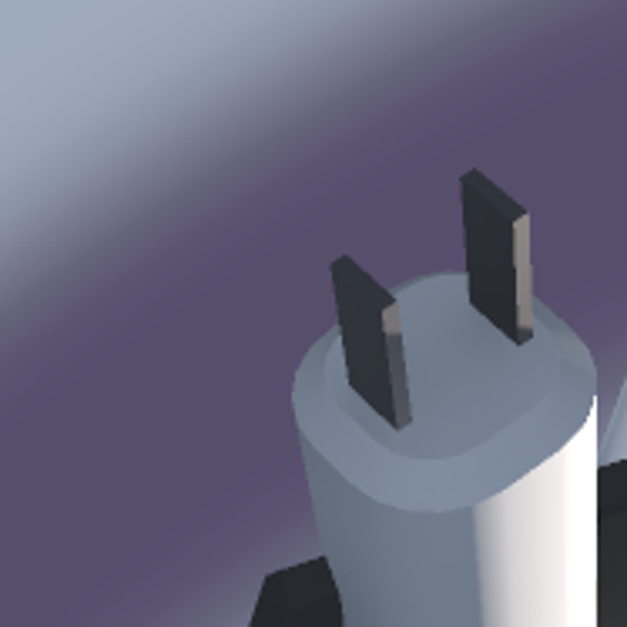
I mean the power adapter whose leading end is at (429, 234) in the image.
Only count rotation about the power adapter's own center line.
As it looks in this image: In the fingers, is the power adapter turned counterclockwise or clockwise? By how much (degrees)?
counterclockwise, 20.0°

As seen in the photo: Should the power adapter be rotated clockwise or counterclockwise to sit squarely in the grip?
clockwise

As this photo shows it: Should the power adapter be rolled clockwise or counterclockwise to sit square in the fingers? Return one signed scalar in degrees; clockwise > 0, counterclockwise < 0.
20.0
